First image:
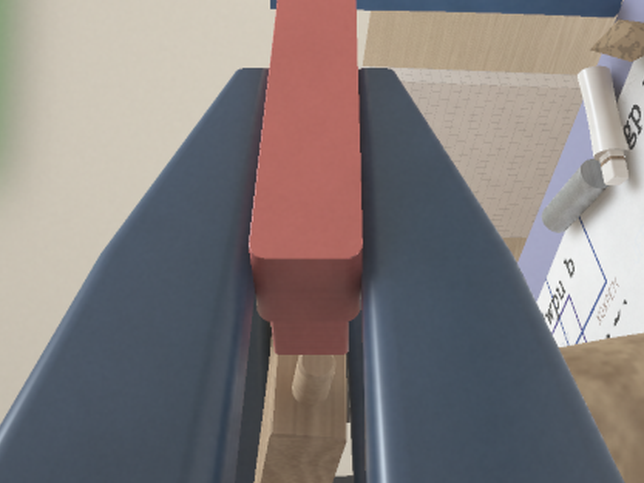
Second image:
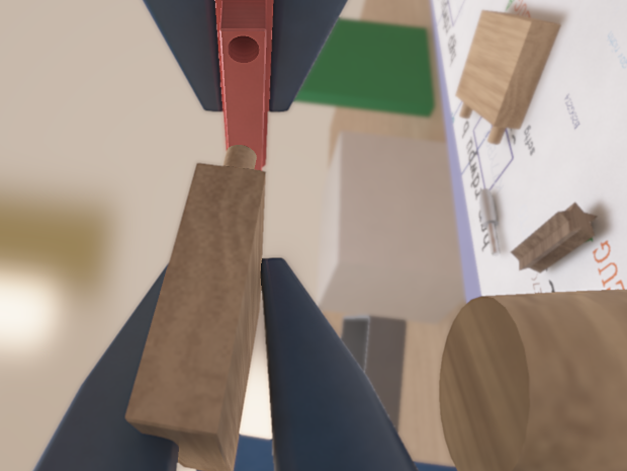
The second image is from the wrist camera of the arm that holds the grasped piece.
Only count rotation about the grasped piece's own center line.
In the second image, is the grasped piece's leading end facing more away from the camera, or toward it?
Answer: away

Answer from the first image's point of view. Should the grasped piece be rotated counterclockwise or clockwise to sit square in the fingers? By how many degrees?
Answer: 0°

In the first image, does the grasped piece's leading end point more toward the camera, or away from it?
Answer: toward
